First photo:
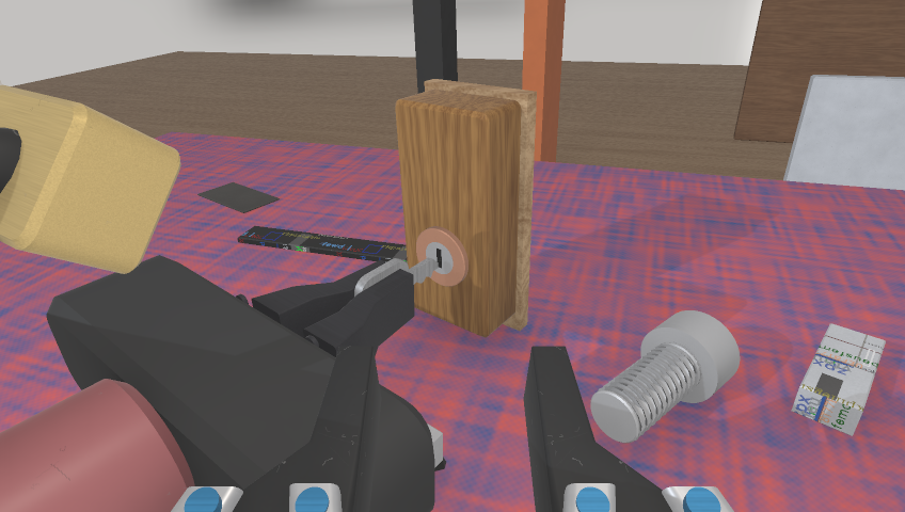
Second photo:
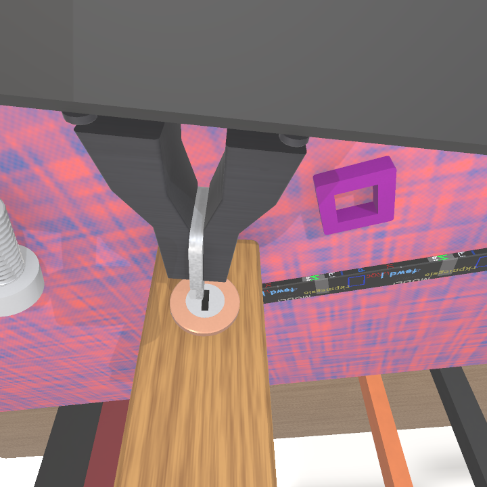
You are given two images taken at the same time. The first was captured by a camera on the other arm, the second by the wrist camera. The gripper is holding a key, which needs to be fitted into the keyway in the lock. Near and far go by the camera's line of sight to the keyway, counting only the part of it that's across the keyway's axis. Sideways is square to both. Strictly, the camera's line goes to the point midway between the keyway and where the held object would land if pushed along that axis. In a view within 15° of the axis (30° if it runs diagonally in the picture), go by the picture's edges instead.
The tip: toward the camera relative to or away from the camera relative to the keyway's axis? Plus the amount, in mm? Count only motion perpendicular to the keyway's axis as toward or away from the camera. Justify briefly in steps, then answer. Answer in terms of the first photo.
The first photo: tip at (435, 264), keyway at (439, 258)
The second photo: tip at (200, 293), keyway at (205, 300)
Let g be the gap along the axis, d the offset away from the first photo's camera, and s the offset downward in the first photo
s ≈ 1.3 mm
In the first photo it looks 2.6 mm out along the axis: 0.74 g + 0.67 d = 2.6
In the second photo it looks -1.8 mm across the axis (right is positive): 0.78 d - 0.62 s = -1.8
Solving: g = 4.7 mm, d = -1.3 mm
Final answer: toward, 1.3 mm
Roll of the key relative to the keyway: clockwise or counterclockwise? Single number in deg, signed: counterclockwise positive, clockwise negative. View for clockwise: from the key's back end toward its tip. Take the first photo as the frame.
-3
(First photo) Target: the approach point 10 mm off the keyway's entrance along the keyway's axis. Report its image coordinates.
(423, 267)
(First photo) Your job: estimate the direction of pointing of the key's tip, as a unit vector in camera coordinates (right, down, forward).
[0.61, -0.39, 0.69]
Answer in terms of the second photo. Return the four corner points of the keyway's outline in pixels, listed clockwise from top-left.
(202, 289), (209, 290), (208, 310), (201, 310)
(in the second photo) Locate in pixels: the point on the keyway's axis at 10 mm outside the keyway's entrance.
(205, 285)
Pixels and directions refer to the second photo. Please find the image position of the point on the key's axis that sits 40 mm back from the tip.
(200, 216)
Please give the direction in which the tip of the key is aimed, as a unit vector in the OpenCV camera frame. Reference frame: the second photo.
[-0.10, 0.64, 0.76]
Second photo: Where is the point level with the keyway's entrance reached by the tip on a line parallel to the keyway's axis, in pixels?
(200, 299)
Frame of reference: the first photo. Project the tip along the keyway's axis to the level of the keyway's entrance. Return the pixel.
(442, 259)
